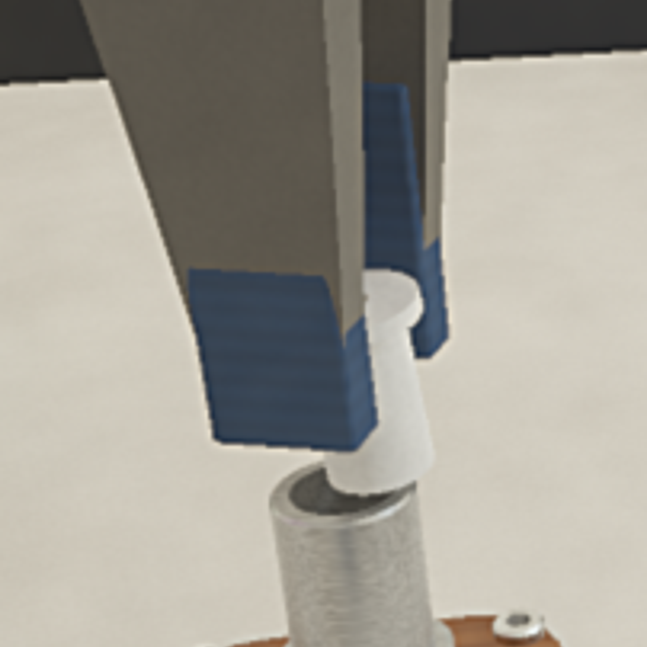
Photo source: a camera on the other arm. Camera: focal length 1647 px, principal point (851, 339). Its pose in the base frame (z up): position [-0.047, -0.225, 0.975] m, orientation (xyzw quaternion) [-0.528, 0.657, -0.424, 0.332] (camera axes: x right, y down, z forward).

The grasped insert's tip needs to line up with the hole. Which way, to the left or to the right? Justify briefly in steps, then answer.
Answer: Lower end at (381, 465), hole at (343, 488)
Gap along the axis ≈ 3.3 mm
Pushed straight in, it lands at (385, 492)
Its miss has a component of 40.9 px to the right
Scale that way ≈ 9.55 px/mm
Offset = 40.9 / 9.55 = 4.3 mm
=> Left

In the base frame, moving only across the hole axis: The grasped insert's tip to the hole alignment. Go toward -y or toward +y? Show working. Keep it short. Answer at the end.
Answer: Move to the right ≈ -4.3 mm, along [0.10, -1.00, 0.00]
Move further from the camera ≈ 2.2 mm, along [1.00, 0.10, 0.00]
y: -4.3 × -1.0 + 2.2 × 0.1 = 4.5 mm
=> +y

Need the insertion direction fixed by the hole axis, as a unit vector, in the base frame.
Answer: [0.00, 0.00, -1.00]

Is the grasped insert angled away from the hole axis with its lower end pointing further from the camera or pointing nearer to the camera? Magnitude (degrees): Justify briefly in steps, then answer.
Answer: Lower end at (381, 465)
10 mm back along its center line: (363, 385)
If it were straight, that would be at (371, 383)
The difference has a component of 0.8 px nearer to the camera
At about 4.06 px/mm, that's 0.8 / 4.06 = 0.2 mm
Its top leans asin(0.2 / 10) = 1° that way, so its lower end points further from the camera
=> 1° further

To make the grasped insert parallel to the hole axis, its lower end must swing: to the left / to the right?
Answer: Left

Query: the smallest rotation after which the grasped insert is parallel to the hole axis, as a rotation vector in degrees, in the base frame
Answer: [5, 2, 0]

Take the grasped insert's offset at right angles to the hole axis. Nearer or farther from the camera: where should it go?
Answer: farther

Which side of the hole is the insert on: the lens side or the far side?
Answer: the lens side

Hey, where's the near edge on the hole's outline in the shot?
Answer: (346, 514)

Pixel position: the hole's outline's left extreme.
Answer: (288, 496)

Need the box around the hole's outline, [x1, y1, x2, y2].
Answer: [288, 462, 397, 515]

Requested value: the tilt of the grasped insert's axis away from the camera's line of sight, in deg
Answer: 61

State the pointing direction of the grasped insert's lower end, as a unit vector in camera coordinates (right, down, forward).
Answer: [0.07, 0.88, 0.46]
